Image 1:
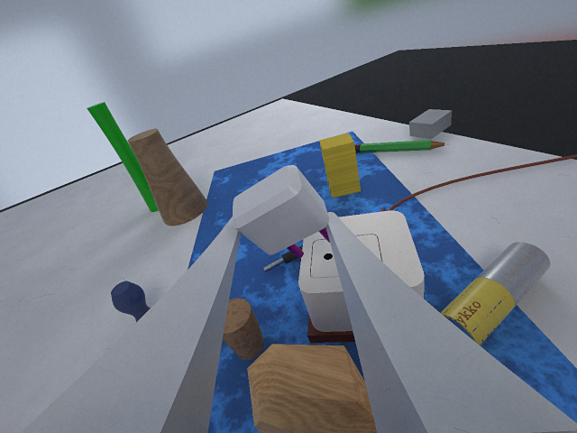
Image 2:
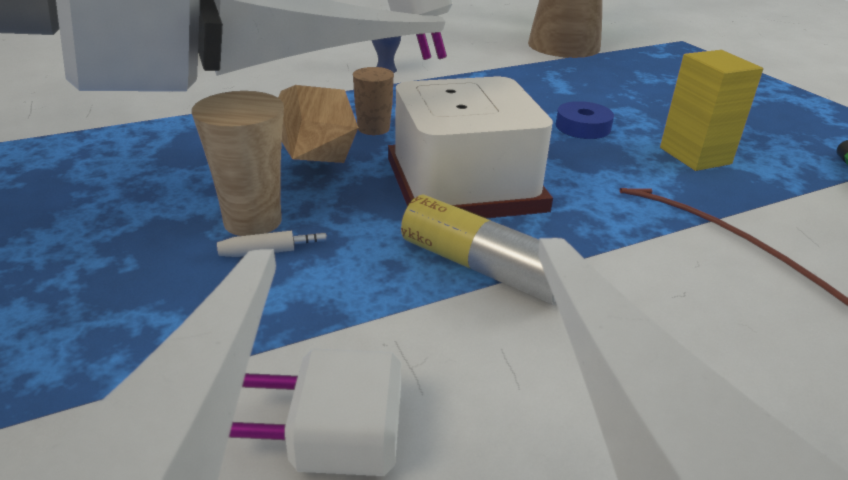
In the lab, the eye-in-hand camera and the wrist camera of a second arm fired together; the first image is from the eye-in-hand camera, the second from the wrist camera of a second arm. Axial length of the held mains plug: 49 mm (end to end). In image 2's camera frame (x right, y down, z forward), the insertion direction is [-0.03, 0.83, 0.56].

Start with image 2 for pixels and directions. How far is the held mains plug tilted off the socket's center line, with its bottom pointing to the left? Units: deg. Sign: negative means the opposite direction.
-18.7

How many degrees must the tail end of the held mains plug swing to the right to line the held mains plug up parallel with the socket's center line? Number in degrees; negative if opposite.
18.7

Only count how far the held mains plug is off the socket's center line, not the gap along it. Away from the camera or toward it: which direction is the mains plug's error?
Away from the camera.

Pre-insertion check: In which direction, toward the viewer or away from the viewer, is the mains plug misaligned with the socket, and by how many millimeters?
Away from the viewer, 10.7 mm

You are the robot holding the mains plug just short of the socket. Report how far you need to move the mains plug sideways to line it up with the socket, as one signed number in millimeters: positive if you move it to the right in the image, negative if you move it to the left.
+10.9 mm

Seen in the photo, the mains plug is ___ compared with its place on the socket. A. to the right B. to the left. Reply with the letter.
B

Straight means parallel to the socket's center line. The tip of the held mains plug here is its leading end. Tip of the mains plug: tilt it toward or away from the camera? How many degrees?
Away, 12.5°

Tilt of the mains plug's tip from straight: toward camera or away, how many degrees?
Toward, 12.5°

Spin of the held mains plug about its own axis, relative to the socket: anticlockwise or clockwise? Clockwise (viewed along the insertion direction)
Anticlockwise

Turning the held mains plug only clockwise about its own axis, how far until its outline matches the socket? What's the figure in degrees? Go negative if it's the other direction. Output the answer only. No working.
10.4
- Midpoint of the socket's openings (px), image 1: [344, 254]
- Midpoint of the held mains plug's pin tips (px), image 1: [315, 247]
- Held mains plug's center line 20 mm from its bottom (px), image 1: [296, 227]
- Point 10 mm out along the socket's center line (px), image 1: [342, 241]
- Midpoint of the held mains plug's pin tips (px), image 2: [434, 58]
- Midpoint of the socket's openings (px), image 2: [456, 98]
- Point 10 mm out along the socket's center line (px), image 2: [457, 78]
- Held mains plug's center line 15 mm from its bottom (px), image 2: [426, 26]
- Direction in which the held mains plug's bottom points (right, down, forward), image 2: [0.28, 0.90, 0.34]
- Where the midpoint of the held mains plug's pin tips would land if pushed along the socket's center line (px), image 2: [433, 89]
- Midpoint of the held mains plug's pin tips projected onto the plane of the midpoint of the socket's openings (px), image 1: [321, 266]
